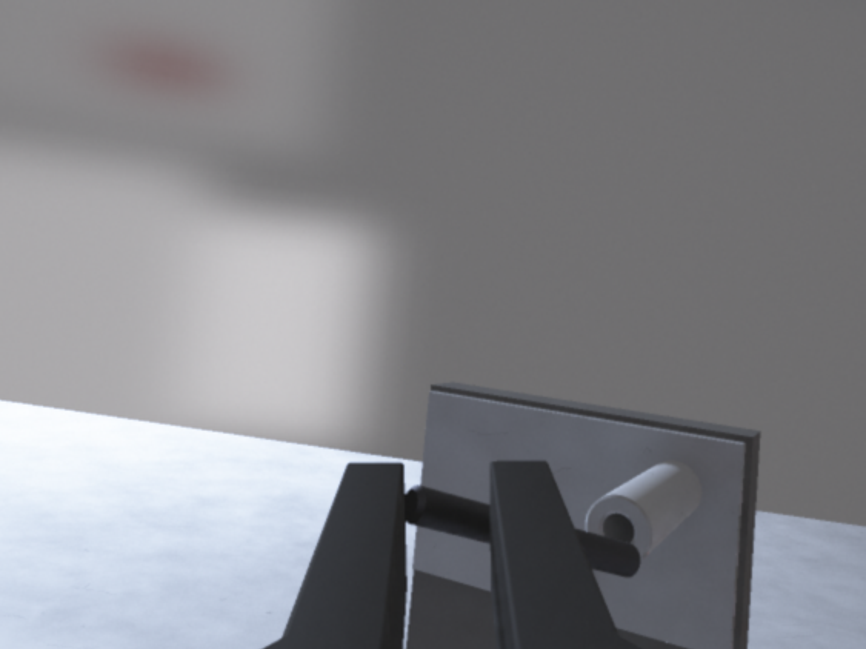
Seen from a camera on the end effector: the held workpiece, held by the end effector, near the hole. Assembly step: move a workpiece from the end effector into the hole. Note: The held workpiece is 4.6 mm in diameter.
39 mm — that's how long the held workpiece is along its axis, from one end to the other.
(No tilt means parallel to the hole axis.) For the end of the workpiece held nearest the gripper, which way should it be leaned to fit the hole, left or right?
right

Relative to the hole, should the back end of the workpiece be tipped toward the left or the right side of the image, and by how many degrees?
Toward the right side, 26 degrees

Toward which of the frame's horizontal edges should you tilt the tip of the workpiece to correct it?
Toward the top edge

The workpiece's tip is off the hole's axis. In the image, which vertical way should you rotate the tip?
Up

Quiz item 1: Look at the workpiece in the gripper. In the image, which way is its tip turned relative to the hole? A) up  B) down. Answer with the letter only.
B

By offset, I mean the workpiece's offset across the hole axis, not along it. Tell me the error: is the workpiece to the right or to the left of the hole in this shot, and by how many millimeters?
To the right, 5 millimeters

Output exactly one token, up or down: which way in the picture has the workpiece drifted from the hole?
down

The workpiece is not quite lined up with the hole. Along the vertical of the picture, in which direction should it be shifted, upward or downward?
Upward

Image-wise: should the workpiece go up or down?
Up
